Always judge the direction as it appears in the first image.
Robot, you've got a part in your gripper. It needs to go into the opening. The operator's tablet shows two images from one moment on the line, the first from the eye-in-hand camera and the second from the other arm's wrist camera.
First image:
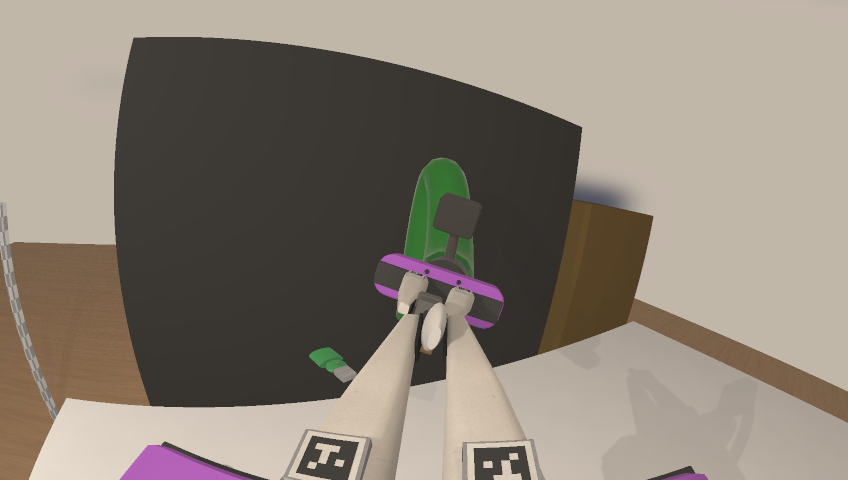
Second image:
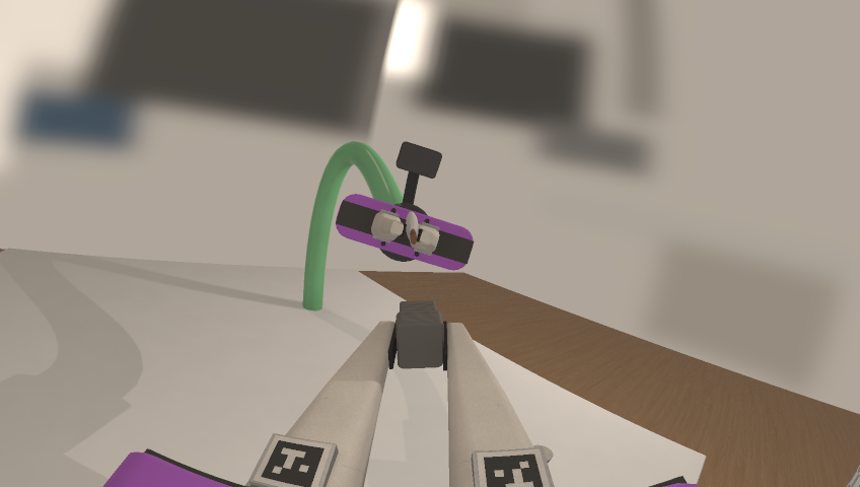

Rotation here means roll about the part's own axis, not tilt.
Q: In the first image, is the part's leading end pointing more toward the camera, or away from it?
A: Away

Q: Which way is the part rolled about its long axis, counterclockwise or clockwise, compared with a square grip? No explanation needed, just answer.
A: Clockwise
